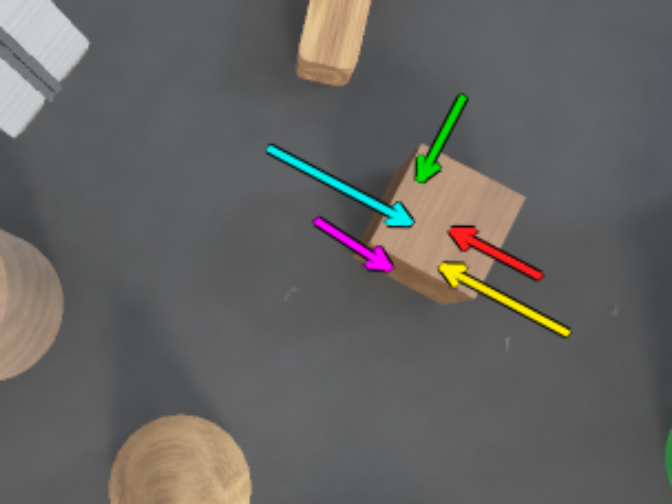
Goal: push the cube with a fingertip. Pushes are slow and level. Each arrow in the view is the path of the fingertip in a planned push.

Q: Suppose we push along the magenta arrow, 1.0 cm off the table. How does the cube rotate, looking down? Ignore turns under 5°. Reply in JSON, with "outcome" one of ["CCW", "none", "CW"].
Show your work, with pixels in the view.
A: The push goes from (317, 221) to (388, 266).
In the view, it goes mostly right.
The center of mass is at (432, 228). Projected to the push's height, it's at (425, 232).
The push's line passes below the center of mass.
Pushing right, below the center of mass, turns it counterclockwise.
Answer: {"outcome": "CCW"}
